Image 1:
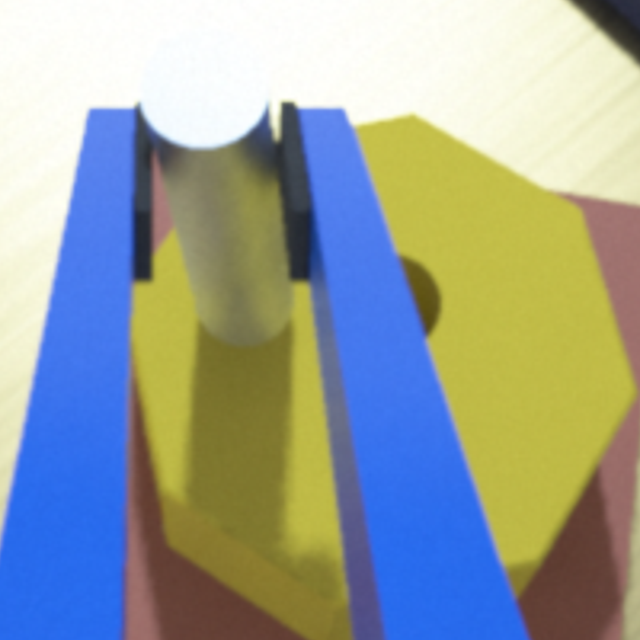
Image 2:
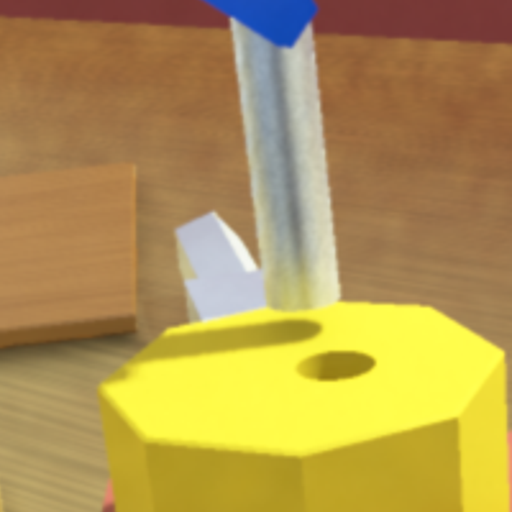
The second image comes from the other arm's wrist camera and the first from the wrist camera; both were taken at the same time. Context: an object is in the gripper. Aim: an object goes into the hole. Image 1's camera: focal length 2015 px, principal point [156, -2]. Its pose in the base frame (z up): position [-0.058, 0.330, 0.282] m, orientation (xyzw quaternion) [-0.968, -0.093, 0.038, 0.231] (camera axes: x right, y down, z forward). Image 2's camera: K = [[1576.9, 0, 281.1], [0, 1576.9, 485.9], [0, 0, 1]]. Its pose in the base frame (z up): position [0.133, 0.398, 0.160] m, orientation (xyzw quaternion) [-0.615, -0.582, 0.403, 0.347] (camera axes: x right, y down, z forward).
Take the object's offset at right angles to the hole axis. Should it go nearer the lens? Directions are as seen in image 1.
No
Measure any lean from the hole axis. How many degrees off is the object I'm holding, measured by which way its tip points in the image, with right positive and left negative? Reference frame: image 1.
3.8°
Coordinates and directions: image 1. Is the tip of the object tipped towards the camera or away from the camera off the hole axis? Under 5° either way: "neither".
neither
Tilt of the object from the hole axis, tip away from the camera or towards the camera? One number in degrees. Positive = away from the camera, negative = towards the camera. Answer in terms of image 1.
1.3
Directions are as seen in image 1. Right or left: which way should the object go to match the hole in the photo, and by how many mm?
Right, 14 mm
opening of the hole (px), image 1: [390, 301]
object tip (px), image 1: [244, 297]
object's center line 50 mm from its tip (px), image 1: [206, 97]
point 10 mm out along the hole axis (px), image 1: [397, 268]
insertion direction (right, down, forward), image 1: [0.03, 0.45, 0.89]
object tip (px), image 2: [303, 300]
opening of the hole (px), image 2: [335, 365]
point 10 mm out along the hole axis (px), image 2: [329, 290]
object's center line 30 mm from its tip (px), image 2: [276, 72]
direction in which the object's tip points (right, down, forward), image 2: [0.12, 0.92, 0.38]
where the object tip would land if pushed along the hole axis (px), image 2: [305, 328]
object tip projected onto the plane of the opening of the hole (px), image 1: [244, 310]
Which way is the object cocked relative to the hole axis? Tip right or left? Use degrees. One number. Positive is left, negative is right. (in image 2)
-1.4
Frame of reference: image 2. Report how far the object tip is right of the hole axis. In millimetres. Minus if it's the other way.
-3
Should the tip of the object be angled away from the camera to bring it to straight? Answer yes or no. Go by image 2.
yes
